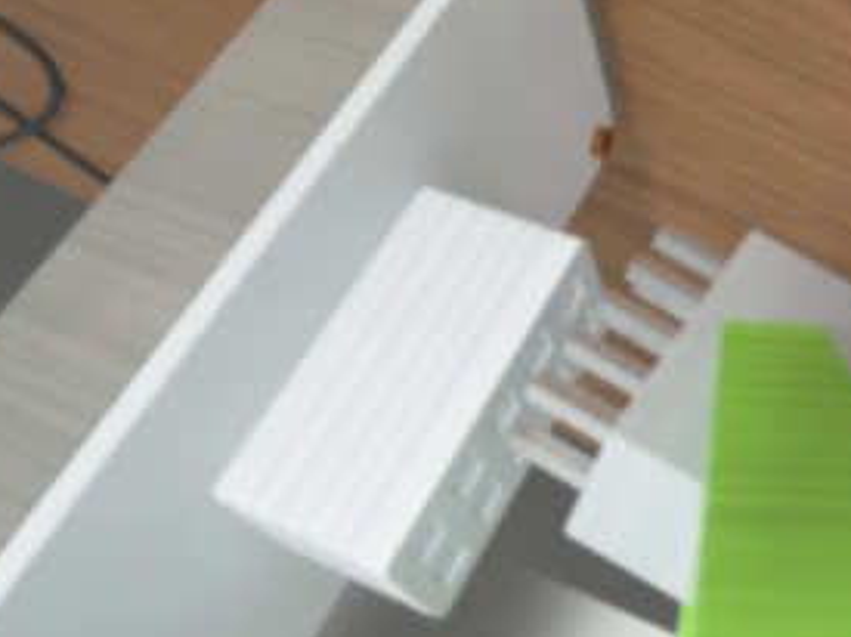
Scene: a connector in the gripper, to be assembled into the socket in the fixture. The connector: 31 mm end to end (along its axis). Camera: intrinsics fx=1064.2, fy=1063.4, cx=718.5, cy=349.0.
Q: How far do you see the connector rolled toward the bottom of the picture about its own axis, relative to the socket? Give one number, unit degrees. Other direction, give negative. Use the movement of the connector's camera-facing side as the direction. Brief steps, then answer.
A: Across its leading end, its midline runs from [580, 355] to [605, 293]
Matched to the socket, that would run from [590, 342] to [594, 307]
So it's rolled about 26° toward the top of the picture
=> -26

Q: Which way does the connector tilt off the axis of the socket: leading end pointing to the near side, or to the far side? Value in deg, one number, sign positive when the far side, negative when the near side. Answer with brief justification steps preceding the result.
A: If it were straight, the connector would be seen about 68° from end-on
It's seen about 81° from end-on
Its tail end leans 81 - 68 = 13° to the far side, so its leading end points to the near side
=> -13
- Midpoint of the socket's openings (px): [513, 428]
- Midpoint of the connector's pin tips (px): [592, 325]
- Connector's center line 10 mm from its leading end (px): [667, 369]
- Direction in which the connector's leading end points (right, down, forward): [-0.87, -0.50, 0.04]
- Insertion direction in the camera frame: [-0.91, -0.33, 0.26]
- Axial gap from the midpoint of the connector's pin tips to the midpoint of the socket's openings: 4.4 mm
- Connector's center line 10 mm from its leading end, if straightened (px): [670, 354]
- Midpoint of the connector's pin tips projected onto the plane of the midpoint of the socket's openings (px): [559, 313]
